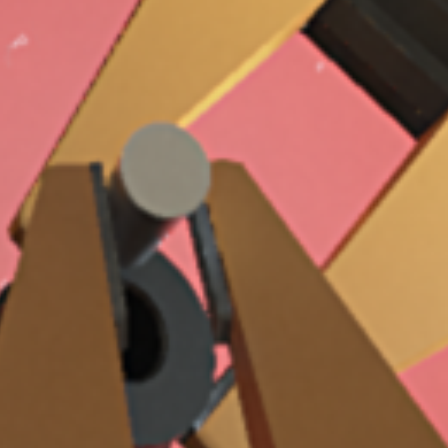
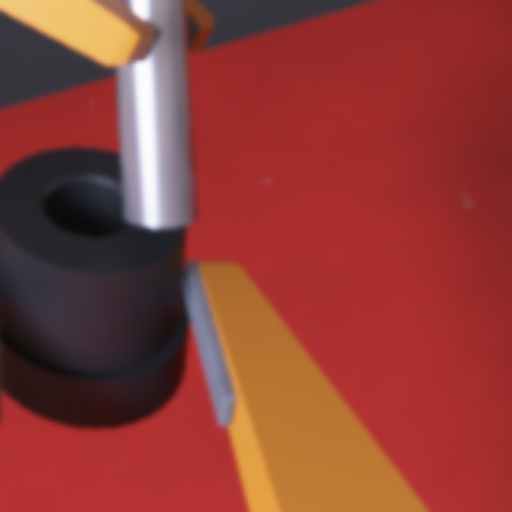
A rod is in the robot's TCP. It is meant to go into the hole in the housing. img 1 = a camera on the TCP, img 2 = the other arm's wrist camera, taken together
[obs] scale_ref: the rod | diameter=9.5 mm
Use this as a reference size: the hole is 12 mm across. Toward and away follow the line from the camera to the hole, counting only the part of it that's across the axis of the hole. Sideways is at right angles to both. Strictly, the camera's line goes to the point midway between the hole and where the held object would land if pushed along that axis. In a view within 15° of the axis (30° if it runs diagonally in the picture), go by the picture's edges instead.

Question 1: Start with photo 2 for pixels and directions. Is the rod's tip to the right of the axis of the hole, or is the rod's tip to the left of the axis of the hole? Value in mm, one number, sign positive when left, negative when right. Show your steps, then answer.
Tip at (161, 217), hole at (88, 204)
Gap along the axis ≈ 3.9 mm
Pushed straight in, it lands at (159, 242)
Its miss has a component of 73.0 px right
Scale that way ≈ 7.64 px/mm
Offset = 73.0 / 7.64 = 9.6 mm
Answer: -9.6
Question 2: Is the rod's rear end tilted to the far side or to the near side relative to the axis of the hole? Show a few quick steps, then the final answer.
If it were straight, the rod would be seen about 52° from end-on
It's seen about 76° from end-on
Its rear end leans 76 - 52 = 24° to the far side, so its tip points to the near side
Answer: far side
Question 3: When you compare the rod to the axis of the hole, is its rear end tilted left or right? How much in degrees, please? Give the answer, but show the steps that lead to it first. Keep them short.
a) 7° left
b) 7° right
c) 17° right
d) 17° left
Tip at (161, 217)
20 mm back along its center line: (152, 60)
If it were straight, that would be at (171, 82)
The difference has a component of 18.7 px left
At about 8.11 px/mm, that's 18.7 / 8.11 = 2.3 mm
Its rear end leans asin(2.3 / 20) = 7° that way, so its tip points right
Answer: a
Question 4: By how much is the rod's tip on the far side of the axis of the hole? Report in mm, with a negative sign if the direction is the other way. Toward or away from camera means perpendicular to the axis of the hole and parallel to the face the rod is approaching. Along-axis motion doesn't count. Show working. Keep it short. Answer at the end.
Photo 2: tip at (161, 217), hole at (88, 204)
Photo 1: tip at (122, 229), hole at (120, 328)
Let g be the gap along the axis, d the offset away from photo 2's camera, and s the offset to the right in photo 2
s ≈ 9.5 mm
In photo 2 it looks -0.6 mm out along the axis: 0.79 g + 0.61 d - 0.02 s = -0.6
In photo 1 it looks 8.6 mm out along the axis: 0.54 g - 0.82 d + 0.19 s = 8.6
Solving: g = 3.9 mm, d = -5.7 mm
Answer: -5.7
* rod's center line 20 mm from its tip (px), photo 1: (140, 203)
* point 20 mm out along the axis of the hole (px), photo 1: (183, 259)
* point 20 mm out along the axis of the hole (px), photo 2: (94, 77)
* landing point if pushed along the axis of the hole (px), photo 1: (111, 242)
